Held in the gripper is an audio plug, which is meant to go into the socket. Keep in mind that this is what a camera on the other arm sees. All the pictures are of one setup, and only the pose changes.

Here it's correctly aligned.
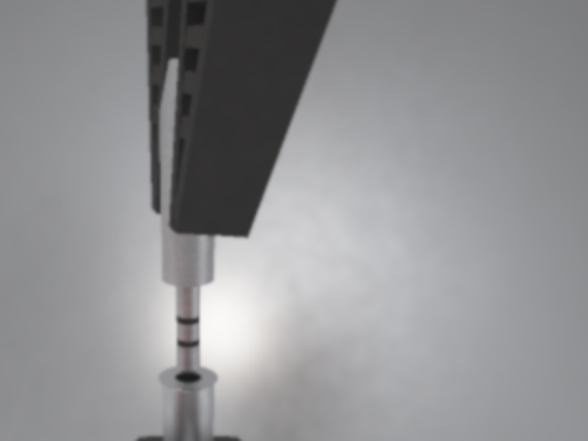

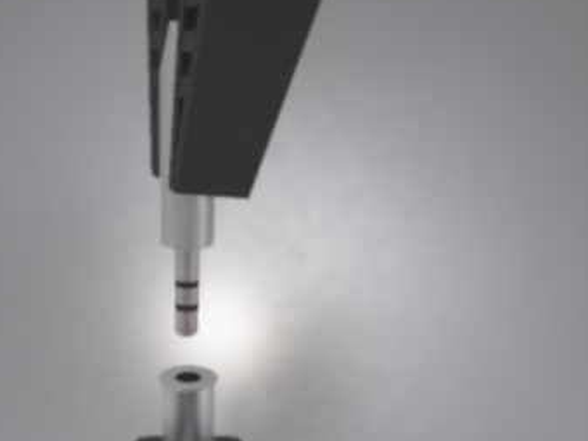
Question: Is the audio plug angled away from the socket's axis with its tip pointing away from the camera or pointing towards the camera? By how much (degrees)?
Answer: 1 degree away
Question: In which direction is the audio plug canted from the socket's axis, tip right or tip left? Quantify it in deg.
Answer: 0 degrees
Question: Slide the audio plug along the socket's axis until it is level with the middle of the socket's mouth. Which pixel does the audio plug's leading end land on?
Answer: (187, 374)

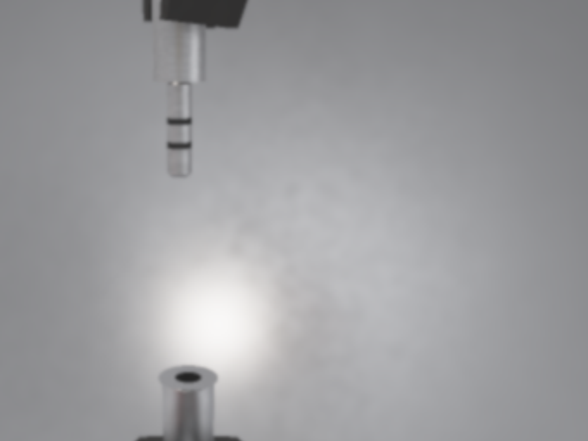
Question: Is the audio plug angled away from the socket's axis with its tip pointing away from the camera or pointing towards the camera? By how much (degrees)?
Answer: 0 degrees
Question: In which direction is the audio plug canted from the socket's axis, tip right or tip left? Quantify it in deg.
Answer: 0 degrees
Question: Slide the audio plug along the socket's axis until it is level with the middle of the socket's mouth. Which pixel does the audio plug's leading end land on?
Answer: (180, 356)

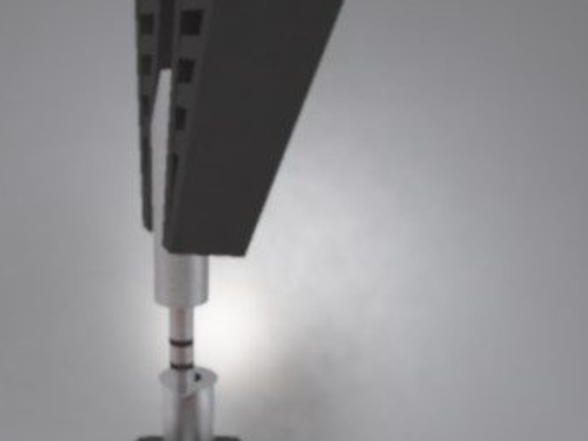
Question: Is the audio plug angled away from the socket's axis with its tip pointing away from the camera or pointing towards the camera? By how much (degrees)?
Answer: 0 degrees
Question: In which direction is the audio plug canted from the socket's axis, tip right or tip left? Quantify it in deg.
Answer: 0 degrees
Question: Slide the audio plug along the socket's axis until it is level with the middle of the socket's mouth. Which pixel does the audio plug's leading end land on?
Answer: (182, 393)

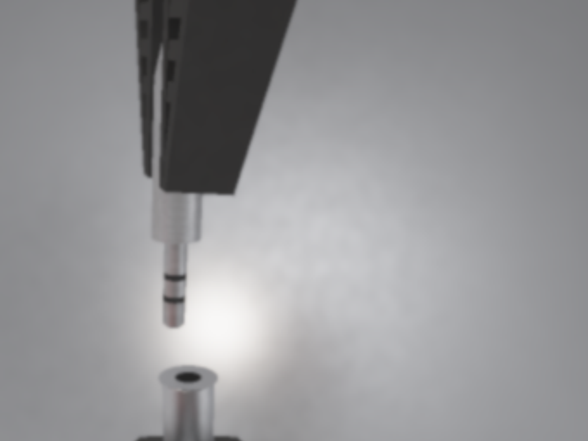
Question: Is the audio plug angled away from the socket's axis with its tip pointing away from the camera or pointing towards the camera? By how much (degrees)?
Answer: 1 degree towards
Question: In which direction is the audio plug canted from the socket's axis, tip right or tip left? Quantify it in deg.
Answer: 2 degrees left
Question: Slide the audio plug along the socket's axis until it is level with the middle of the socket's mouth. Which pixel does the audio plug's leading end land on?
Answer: (173, 357)

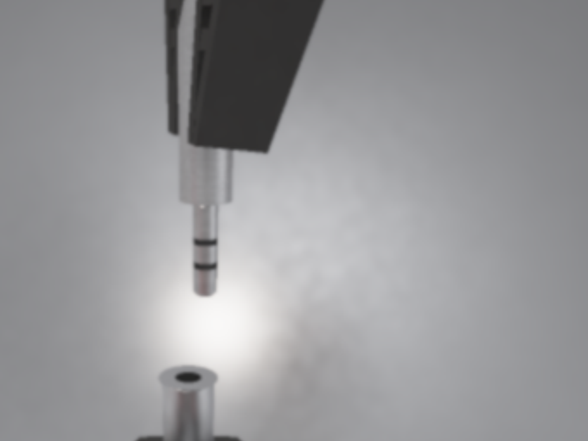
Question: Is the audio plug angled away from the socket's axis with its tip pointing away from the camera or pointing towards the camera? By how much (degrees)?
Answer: 0 degrees
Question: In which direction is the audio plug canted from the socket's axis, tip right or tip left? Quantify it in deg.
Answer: 0 degrees
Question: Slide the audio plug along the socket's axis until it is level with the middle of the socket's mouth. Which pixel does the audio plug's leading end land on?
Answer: (204, 371)

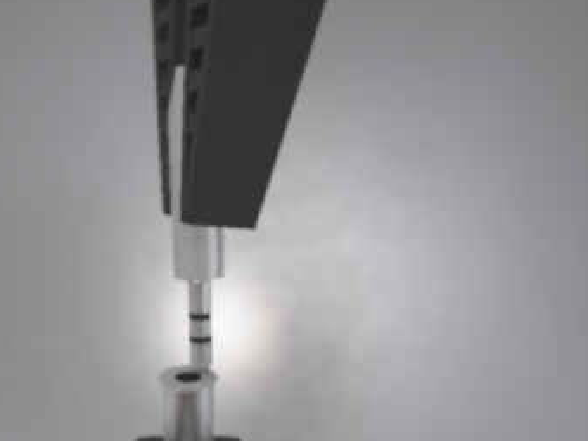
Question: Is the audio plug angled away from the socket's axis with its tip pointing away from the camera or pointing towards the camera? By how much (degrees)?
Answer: 7 degrees towards
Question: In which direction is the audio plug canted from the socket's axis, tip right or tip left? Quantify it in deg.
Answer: 2 degrees right
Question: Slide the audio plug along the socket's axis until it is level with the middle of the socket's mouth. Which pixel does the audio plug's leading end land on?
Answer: (201, 369)

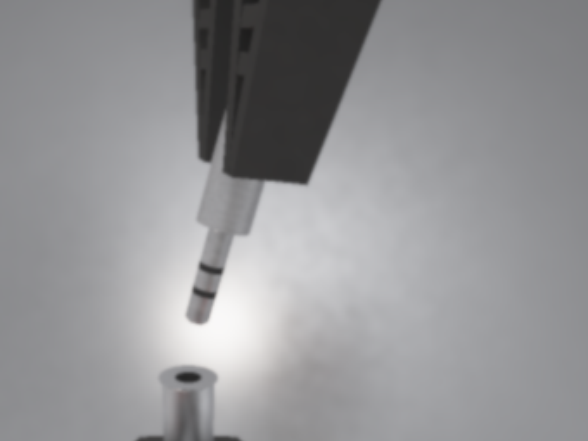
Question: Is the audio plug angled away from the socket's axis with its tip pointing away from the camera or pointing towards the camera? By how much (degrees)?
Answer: 0 degrees
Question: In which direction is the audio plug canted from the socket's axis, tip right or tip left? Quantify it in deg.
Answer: 14 degrees left
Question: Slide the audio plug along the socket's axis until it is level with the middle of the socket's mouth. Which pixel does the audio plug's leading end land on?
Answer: (195, 390)
